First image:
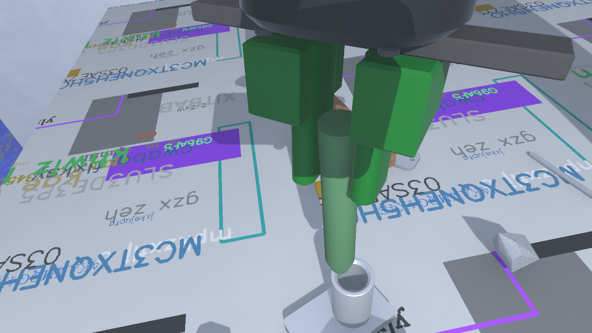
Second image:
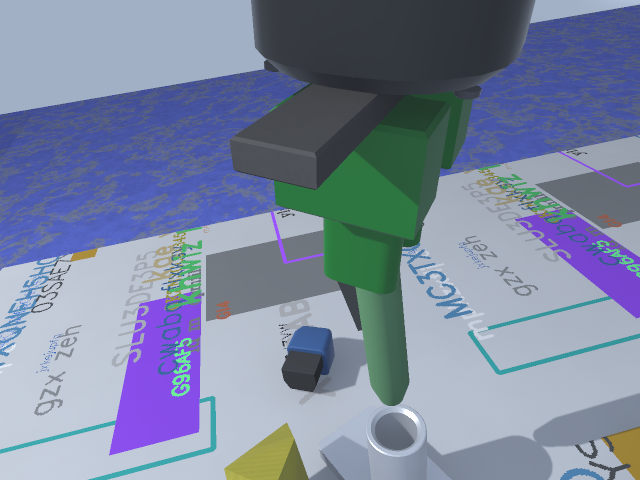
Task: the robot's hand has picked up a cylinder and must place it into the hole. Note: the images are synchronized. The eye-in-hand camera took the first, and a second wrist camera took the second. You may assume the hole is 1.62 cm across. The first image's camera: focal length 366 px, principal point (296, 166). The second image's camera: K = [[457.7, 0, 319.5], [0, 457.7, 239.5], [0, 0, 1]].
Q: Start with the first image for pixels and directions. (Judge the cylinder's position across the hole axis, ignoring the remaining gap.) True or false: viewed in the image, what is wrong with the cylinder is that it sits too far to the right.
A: False
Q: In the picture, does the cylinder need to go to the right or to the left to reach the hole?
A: It needs to go to the right.
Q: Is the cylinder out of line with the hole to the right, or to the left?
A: left
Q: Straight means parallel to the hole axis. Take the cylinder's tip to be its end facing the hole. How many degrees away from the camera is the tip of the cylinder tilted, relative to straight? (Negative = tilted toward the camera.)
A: 2°
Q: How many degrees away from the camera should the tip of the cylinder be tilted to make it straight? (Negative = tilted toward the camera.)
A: -2°
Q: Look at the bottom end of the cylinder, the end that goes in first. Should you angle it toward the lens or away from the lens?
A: toward
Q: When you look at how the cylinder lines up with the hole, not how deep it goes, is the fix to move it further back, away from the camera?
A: Yes
